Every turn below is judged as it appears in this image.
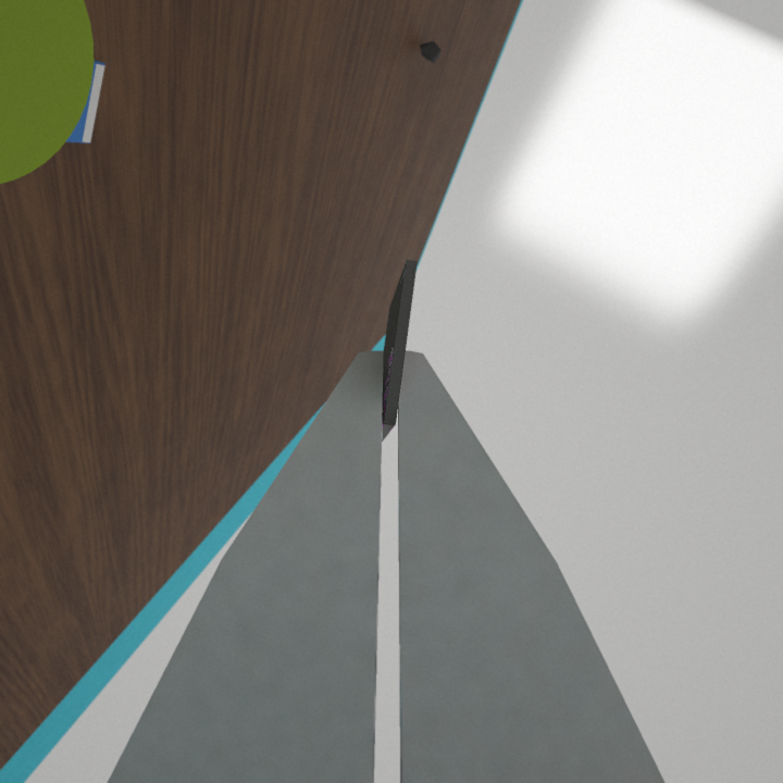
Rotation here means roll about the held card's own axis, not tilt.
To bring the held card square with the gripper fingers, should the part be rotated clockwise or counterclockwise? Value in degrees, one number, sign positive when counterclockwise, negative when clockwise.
8
